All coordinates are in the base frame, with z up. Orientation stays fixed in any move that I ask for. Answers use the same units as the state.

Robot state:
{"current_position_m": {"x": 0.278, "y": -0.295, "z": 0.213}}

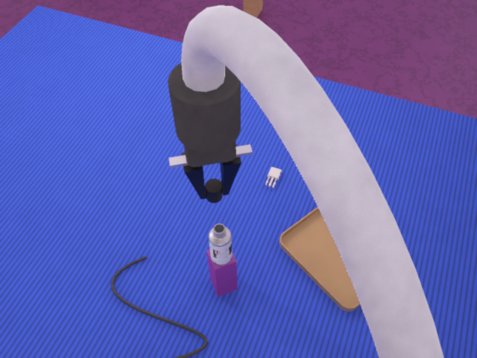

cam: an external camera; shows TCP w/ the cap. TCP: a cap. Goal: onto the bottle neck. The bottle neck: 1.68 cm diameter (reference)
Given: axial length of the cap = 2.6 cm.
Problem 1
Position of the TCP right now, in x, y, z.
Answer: {"x": 0.278, "y": -0.295, "z": 0.213}
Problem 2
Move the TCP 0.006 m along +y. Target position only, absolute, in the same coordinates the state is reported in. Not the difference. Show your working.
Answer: Now at {"x": 0.278, "y": -0.295, "z": 0.213}
Move by {"x": 0.000, "y": 0.006, "z": 0.000}
x: 0.278 + 0.000 = 0.278
y: -0.295 + 0.006 = -0.289
z: 0.213 + 0.000 = 0.213
So: {"x": 0.278, "y": -0.289, "z": 0.213}
